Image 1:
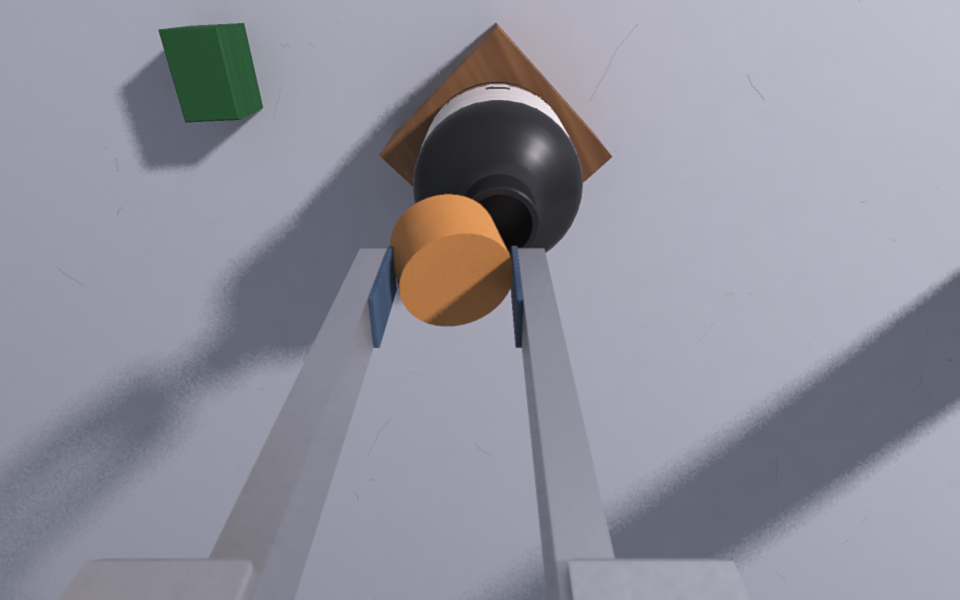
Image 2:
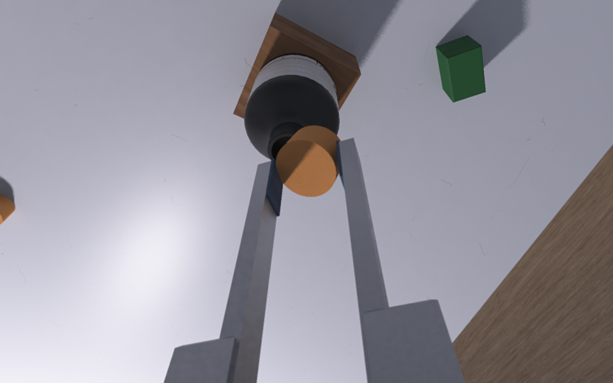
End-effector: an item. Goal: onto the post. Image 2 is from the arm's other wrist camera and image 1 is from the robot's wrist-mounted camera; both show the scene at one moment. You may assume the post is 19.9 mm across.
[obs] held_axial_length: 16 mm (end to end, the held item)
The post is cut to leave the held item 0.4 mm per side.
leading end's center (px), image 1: [443, 241]
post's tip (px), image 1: [500, 225]
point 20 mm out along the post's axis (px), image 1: [502, 260]
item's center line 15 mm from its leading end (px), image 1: [456, 279]
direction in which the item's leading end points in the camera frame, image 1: [-0.25, -0.62, 0.75]
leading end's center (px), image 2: [317, 152]
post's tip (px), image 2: [289, 152]
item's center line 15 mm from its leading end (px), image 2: [306, 168]
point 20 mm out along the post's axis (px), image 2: [286, 177]
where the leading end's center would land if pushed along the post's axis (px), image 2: [316, 143]
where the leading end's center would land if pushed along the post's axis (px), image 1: [445, 227]

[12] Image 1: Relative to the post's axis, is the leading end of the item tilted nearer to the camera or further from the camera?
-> nearer

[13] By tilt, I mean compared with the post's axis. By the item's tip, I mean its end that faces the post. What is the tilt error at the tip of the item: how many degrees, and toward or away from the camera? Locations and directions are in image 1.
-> 11° toward the camera

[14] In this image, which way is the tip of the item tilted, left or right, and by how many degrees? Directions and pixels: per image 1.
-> Left, 15 degrees

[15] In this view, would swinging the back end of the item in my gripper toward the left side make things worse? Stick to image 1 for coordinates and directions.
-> No

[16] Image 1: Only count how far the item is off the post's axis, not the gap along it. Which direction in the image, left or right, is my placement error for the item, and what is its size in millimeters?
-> Left, 13.5 mm

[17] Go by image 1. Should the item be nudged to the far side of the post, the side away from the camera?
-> No
